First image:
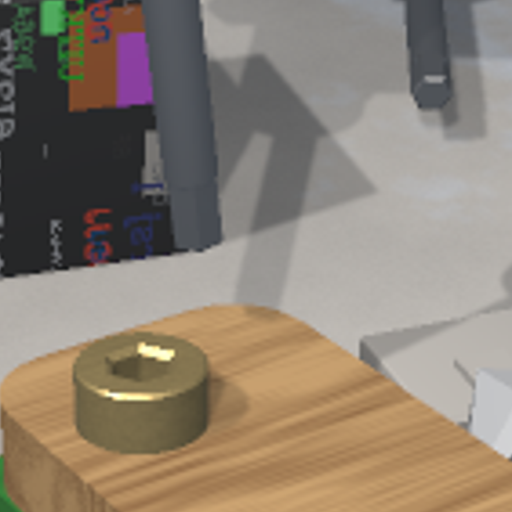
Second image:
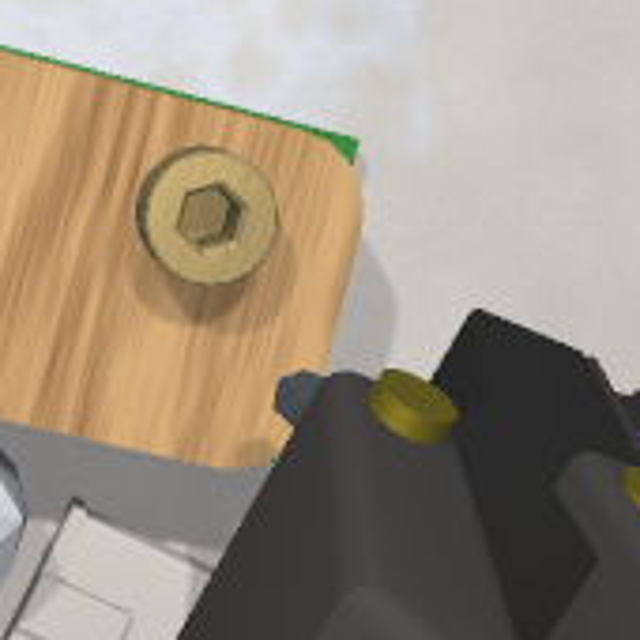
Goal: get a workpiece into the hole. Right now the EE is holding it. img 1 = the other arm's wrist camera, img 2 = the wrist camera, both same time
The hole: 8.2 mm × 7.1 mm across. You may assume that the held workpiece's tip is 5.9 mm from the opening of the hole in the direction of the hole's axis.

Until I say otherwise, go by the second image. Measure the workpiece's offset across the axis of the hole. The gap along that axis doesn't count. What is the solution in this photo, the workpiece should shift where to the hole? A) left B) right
A

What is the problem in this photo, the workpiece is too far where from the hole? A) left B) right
B

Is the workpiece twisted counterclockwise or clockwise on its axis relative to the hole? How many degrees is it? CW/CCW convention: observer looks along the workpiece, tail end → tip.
counterclockwise, 2.8 deg

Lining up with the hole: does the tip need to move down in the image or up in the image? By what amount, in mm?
up, 22 mm

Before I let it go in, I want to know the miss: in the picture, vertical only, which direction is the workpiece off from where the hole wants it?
Down
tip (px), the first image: (198, 241)
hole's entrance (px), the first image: (140, 363)
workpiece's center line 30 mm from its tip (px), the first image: (174, 31)
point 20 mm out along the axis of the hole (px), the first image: (137, 219)
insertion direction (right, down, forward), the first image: [0.02, 0.83, 0.56]
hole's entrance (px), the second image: (212, 219)
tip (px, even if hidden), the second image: (298, 397)
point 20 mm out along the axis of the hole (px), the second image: (245, 242)
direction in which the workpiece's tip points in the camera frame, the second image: [-0.19, 0.05, 0.98]
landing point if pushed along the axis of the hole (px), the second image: (287, 386)
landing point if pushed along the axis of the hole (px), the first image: (198, 280)
